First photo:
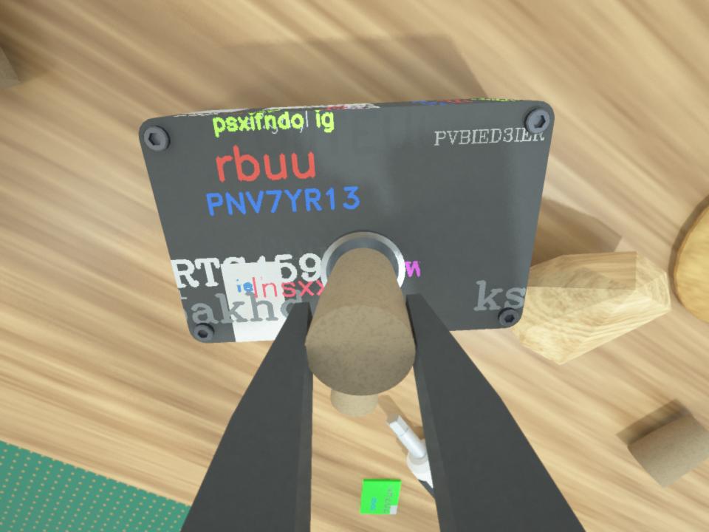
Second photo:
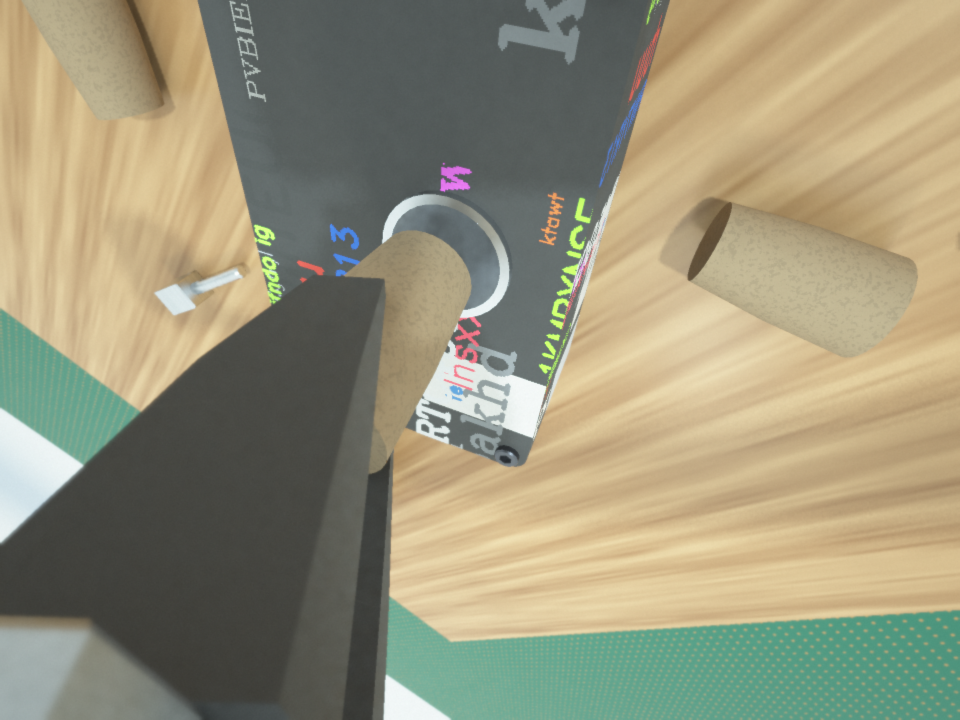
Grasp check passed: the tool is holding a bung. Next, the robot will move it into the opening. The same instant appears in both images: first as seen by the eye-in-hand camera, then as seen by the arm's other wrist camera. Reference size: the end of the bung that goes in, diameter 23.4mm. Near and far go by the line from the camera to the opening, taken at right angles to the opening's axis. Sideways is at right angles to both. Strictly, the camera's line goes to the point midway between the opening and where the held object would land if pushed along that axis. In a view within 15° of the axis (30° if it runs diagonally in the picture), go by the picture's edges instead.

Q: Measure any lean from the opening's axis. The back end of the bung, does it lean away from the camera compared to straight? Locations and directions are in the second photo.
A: Yes
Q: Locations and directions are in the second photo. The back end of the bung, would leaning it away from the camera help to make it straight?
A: No
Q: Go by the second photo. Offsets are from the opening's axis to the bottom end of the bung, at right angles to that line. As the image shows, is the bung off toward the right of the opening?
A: No
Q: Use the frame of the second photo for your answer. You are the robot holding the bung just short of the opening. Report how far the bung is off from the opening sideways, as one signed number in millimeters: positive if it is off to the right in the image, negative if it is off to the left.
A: -1.1 mm
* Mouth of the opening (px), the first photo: (362, 272)
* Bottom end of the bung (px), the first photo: (363, 276)
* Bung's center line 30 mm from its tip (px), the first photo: (360, 330)
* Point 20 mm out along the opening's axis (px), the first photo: (366, 302)
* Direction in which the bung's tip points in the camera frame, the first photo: [0.04, -0.42, 0.91]
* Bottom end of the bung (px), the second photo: (425, 274)
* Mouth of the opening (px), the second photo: (443, 260)
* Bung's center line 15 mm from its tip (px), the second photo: (389, 322)
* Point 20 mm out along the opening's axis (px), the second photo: (398, 316)
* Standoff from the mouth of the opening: 6.0 mm
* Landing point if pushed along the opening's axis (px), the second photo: (438, 259)
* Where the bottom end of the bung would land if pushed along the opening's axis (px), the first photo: (362, 268)
